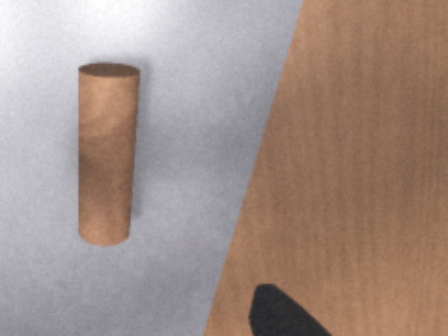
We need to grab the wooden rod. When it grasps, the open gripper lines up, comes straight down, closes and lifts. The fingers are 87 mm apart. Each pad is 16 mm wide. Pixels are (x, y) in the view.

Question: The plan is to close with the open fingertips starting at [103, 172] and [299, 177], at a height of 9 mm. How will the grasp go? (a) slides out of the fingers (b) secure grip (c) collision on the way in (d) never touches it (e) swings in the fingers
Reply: c
